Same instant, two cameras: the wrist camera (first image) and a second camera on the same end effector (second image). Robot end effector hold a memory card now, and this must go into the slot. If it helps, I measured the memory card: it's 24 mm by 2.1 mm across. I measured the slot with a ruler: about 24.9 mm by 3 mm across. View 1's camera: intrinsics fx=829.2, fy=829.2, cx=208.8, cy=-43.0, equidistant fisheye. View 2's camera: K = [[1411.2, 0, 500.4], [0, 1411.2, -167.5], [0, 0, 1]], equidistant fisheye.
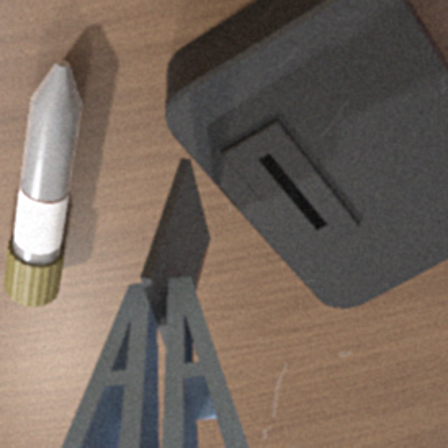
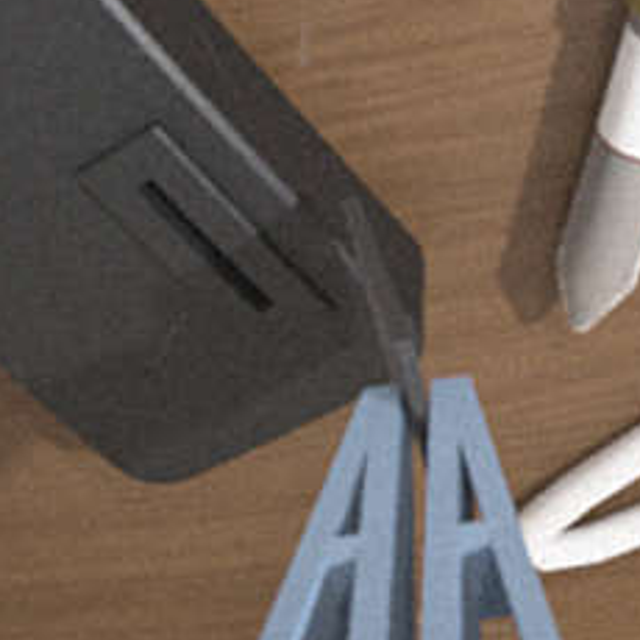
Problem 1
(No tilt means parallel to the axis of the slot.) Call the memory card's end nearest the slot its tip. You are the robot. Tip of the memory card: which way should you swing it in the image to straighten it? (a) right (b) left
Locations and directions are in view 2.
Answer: a
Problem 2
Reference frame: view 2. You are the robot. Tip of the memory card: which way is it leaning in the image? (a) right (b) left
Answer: b
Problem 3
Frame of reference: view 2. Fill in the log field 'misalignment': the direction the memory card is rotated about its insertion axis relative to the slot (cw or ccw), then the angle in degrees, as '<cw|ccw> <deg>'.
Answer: cw 24.8
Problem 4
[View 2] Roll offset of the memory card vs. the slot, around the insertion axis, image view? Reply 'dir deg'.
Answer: cw 24.8
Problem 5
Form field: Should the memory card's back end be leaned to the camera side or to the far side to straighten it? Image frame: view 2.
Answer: The back end should be leaned 10.0° to the far side.
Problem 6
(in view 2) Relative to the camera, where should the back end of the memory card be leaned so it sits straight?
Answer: Away from the camera
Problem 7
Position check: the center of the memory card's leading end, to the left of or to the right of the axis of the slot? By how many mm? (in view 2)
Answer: Right, 21.0 mm
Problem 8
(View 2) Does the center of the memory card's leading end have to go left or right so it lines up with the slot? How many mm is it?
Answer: Left, 21.0 mm
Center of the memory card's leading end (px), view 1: (196, 199)
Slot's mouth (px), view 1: (294, 193)
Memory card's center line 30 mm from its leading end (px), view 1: (162, 311)
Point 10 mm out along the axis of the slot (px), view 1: (300, 223)
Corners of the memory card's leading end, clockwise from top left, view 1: (180, 157), (190, 157), (211, 237), (201, 237)
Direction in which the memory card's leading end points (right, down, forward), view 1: [0.20, -0.48, 0.85]
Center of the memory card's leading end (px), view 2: (370, 276)
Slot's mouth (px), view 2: (206, 248)
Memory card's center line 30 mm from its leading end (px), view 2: (423, 417)
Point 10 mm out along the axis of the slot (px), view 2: (195, 298)
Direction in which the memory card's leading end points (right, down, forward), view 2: [-0.27, -0.24, 0.93]
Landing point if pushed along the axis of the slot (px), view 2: (371, 260)
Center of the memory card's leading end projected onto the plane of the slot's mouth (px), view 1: (196, 190)
